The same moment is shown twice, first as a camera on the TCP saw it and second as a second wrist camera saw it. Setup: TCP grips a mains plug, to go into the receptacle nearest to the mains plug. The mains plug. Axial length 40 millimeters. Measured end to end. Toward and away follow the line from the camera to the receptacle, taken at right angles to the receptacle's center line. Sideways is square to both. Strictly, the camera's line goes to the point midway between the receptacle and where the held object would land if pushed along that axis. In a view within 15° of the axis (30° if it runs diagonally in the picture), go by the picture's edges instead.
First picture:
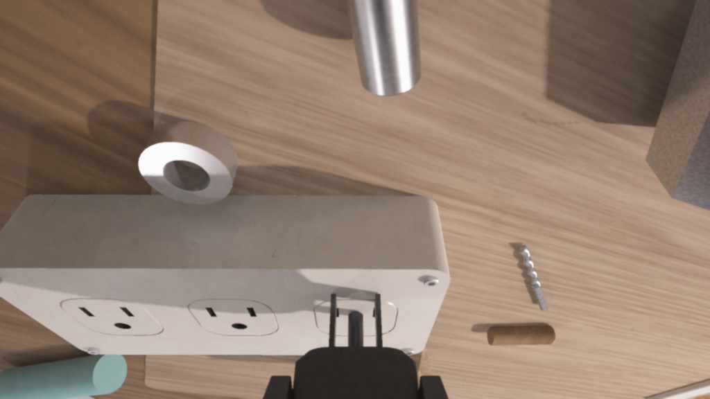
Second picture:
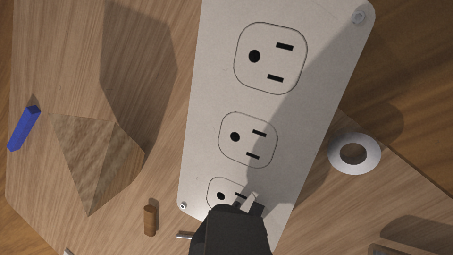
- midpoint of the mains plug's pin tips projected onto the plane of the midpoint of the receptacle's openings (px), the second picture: [247, 208]
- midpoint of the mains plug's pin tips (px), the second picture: [247, 208]
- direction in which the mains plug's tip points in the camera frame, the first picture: [0.00, -0.76, 0.65]
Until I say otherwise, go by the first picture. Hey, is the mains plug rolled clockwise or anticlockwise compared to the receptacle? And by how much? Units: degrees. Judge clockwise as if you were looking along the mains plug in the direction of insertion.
0 deg
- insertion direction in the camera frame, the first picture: [0.00, -0.76, 0.65]
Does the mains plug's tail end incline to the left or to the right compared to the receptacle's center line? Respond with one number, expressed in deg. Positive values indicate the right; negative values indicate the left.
0
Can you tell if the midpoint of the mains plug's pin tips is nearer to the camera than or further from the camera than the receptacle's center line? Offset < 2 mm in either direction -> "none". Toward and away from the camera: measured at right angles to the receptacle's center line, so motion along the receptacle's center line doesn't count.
nearer
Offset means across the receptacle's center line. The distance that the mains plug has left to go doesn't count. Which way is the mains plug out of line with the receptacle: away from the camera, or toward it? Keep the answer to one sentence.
It is out of line toward the camera.
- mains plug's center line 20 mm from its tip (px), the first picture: [355, 375]
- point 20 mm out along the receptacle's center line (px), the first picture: [355, 385]
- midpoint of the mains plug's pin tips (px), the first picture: [355, 305]
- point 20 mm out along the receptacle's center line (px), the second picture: [214, 225]
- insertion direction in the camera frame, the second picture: [0.39, -0.34, 0.86]
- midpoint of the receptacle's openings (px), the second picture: [230, 200]
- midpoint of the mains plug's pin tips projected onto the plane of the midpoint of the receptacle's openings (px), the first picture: [355, 305]
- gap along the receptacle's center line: 0 mm
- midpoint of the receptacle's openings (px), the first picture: [355, 319]
